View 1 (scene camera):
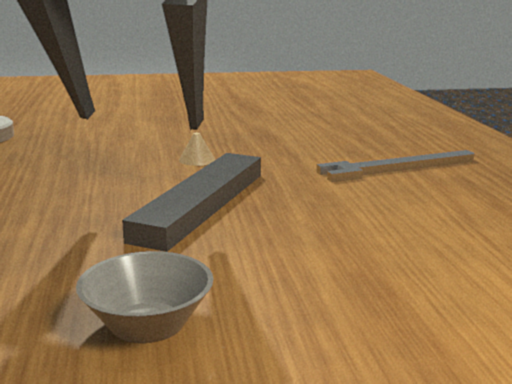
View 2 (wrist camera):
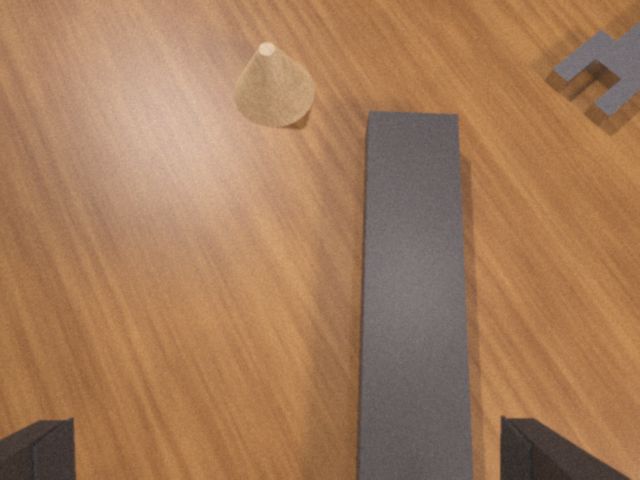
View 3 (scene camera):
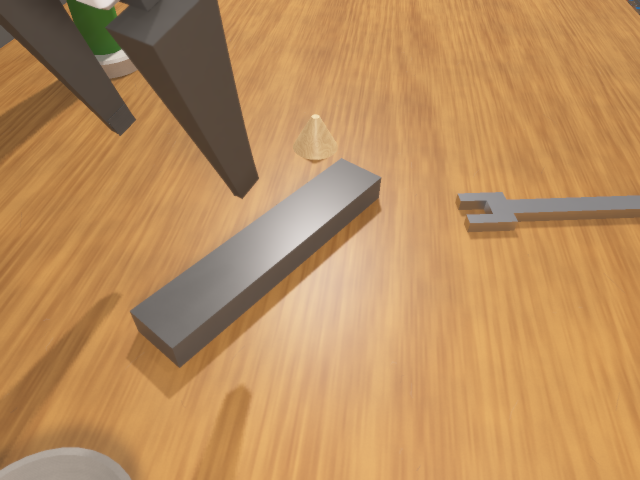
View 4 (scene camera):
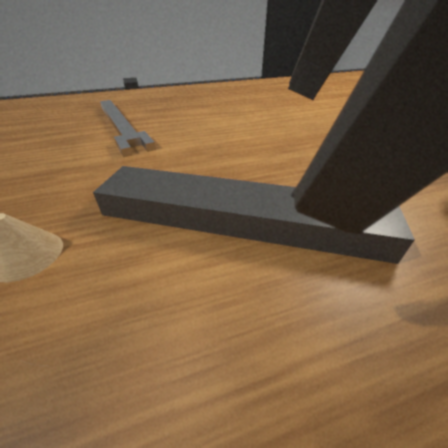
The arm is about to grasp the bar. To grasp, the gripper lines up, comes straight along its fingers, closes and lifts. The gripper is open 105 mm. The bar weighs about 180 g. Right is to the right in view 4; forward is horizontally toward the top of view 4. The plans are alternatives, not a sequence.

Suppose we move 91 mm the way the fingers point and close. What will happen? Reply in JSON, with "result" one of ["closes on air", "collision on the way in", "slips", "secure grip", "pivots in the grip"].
{"result": "collision on the way in"}

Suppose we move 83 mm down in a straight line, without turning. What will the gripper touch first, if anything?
The bar

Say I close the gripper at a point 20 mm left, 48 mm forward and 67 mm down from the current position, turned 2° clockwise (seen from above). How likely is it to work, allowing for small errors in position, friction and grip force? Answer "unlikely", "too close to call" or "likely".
too close to call

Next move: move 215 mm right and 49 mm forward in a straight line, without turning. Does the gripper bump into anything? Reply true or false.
false

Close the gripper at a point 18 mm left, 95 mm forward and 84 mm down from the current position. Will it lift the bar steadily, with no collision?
No.

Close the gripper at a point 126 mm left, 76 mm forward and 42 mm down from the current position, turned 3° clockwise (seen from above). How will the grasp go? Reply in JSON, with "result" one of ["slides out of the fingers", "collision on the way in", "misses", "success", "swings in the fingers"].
{"result": "misses"}

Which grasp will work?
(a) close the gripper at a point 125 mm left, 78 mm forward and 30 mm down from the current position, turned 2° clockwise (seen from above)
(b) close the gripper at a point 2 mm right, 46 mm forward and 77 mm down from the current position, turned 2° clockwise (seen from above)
(b)

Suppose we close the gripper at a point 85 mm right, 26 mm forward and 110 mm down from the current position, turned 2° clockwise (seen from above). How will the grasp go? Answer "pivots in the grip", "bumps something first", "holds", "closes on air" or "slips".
bumps something first
